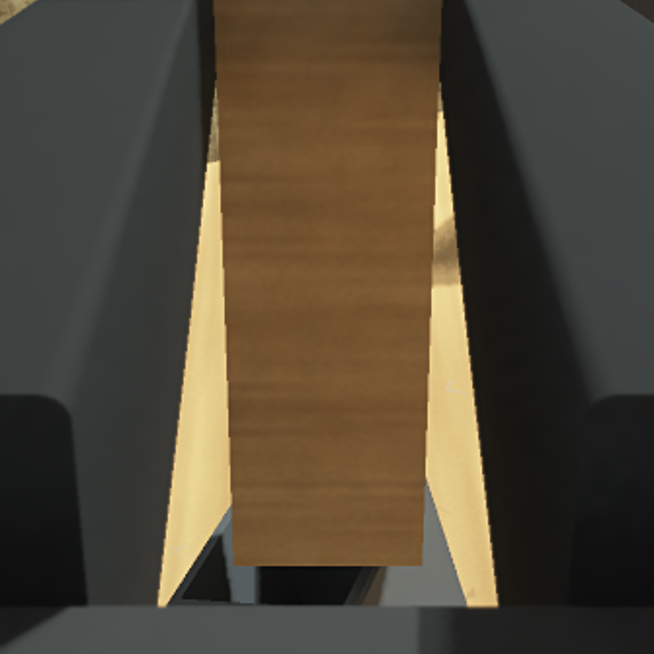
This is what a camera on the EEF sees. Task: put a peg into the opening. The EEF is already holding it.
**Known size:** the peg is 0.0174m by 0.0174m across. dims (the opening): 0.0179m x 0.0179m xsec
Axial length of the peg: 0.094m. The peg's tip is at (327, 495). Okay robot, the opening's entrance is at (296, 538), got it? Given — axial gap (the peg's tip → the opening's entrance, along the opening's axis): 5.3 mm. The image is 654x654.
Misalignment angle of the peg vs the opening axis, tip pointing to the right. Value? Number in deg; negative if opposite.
-14
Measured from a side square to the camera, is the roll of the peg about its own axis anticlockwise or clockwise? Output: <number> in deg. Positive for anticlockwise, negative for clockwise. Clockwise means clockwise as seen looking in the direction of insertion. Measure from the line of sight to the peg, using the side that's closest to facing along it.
0
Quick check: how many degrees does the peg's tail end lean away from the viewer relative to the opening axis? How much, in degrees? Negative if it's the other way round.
-12
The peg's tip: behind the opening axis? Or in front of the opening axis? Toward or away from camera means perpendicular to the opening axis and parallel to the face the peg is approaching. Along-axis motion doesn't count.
in front
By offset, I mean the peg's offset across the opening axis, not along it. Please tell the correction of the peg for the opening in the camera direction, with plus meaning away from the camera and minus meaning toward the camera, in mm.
+3.1 mm
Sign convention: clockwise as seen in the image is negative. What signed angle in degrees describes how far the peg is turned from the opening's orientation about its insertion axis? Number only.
22
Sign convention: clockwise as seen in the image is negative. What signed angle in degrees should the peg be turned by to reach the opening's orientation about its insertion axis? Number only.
-22
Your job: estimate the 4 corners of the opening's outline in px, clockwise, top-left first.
(257, 477), (406, 480), (341, 609), (180, 598)
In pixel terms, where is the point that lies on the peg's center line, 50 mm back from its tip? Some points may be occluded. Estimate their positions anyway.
(327, 38)
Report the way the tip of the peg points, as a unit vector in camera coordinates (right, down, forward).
[0.00, 0.92, 0.40]
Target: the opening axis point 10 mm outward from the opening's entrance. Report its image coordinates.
(266, 455)
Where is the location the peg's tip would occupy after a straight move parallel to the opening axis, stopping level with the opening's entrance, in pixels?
(343, 539)
